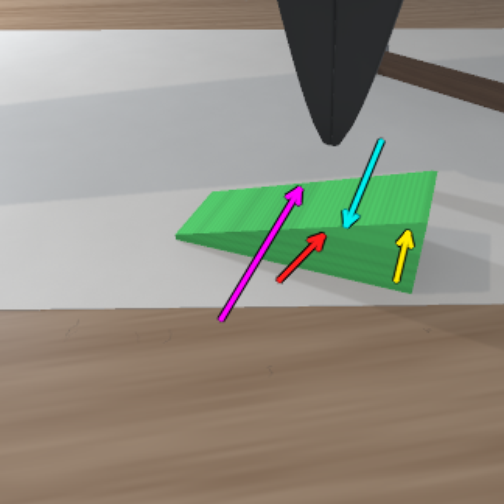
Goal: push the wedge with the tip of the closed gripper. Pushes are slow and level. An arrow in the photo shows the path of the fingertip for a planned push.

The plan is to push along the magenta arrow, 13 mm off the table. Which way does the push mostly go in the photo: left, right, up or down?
up

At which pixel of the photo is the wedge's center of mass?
[332, 224]

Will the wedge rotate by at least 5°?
Yes
